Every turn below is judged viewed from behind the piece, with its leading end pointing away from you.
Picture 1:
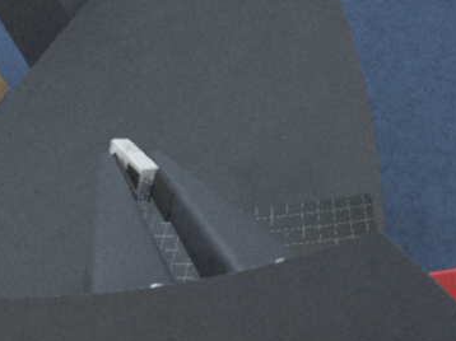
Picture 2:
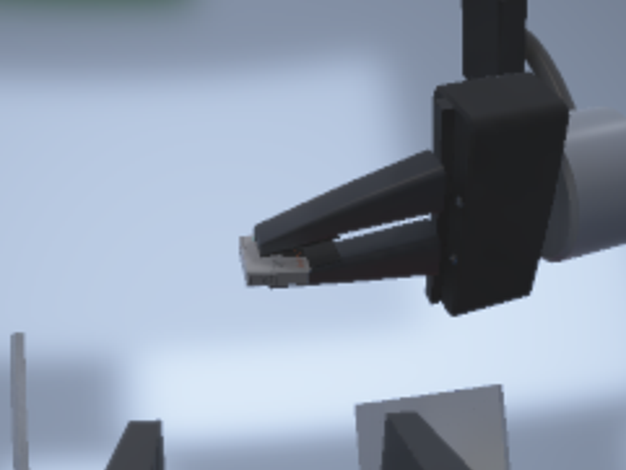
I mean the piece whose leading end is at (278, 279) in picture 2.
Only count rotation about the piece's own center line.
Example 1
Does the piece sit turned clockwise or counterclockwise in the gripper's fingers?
Counterclockwise
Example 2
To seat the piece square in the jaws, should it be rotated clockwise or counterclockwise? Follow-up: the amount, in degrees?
14 degrees clockwise
